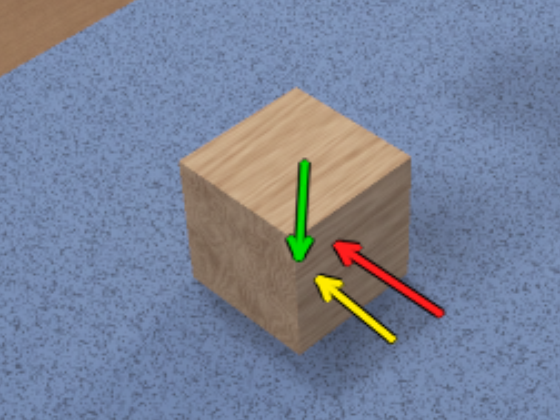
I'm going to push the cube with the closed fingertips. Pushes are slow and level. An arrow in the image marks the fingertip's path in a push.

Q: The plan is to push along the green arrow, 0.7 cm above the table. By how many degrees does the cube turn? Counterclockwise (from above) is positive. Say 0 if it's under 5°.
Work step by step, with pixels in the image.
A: The push goes from (304, 163) to (298, 257).
In the image, it goes mostly down.
The center of mass is at (297, 219). Projected to the push's height, it's at (299, 262).
The push's line passes through the center of mass.
Pushing down, through the center of mass, slides it with almost no turn.
Answer: 0
